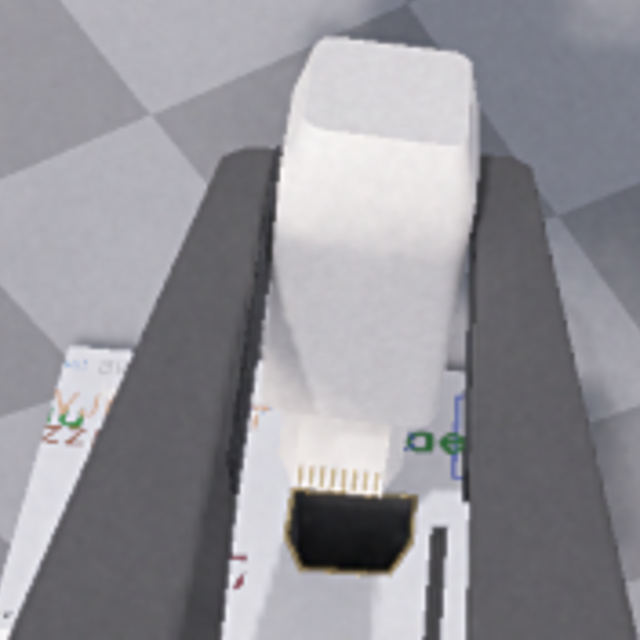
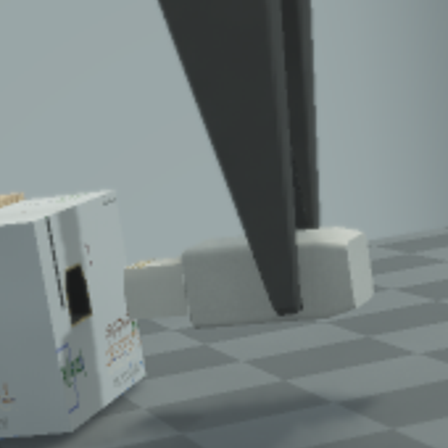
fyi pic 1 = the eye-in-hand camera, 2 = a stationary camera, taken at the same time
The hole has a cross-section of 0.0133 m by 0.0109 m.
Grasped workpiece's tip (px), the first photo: [340, 454]
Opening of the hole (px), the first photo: [349, 532]
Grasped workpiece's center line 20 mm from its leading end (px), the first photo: [357, 324]
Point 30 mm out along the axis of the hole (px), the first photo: [338, 345]
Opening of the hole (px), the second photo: [77, 293]
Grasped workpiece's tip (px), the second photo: [136, 289]
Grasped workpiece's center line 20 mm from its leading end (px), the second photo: [224, 281]
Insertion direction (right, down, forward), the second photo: [-0.98, 0.08, 0.17]
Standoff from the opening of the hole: 12.7 mm
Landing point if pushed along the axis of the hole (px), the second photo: [78, 295]
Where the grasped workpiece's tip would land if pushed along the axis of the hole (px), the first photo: [344, 528]
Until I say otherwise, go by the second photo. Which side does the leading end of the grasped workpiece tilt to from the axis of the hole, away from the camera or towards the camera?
Away
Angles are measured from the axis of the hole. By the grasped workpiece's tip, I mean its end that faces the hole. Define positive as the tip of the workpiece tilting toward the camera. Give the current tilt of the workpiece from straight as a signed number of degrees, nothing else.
-7
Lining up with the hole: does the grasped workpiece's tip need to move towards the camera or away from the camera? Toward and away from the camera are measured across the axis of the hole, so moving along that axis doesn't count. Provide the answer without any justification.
Towards
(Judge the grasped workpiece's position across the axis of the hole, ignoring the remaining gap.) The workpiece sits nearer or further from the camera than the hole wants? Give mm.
Further, 0.6 mm.
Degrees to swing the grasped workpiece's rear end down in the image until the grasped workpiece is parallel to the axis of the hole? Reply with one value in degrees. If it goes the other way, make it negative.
-1
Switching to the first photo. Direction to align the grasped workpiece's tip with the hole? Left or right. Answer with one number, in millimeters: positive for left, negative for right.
-0.5
